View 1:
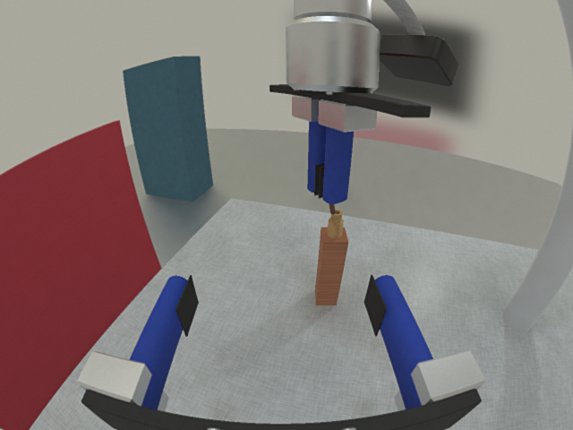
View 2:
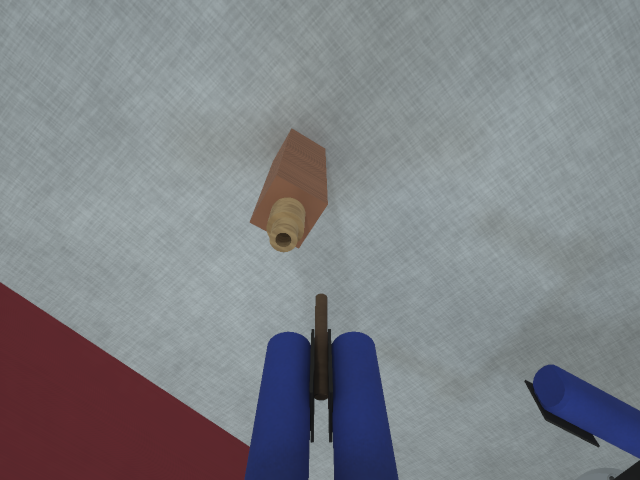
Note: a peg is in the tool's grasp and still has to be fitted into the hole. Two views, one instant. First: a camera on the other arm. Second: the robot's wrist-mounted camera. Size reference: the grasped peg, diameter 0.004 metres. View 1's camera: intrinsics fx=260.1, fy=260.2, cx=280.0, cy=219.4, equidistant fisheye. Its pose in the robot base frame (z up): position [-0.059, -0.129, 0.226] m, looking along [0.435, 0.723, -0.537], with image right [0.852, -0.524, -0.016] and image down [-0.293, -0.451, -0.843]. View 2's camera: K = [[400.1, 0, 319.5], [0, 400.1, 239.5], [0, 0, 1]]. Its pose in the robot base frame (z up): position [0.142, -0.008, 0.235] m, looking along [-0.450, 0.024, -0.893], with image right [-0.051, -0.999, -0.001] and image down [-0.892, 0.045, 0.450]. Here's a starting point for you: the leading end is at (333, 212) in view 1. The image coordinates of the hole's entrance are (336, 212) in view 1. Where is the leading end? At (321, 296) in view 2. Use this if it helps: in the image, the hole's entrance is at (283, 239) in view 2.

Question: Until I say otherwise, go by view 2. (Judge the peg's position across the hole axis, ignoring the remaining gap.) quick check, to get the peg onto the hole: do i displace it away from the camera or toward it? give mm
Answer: toward the camera, 14.8 mm
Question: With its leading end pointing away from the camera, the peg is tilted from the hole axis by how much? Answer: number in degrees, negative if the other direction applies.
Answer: -16.0
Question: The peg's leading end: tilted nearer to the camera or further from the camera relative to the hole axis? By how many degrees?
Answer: nearer, 16.0 deg
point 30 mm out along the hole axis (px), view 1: (340, 180)
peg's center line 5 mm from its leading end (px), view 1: (332, 208)
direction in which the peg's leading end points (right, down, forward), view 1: [0.26, 0.74, 0.62]
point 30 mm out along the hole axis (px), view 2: (274, 288)
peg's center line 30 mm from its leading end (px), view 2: (321, 380)
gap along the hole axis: 10.9 mm
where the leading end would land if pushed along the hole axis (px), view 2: (321, 279)
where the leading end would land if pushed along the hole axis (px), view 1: (331, 224)
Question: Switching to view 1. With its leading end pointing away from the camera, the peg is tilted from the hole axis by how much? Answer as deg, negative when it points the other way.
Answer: 10.8
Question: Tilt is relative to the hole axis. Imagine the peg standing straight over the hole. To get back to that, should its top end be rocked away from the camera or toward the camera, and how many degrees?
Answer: Away from the camera, 10.8 degrees.
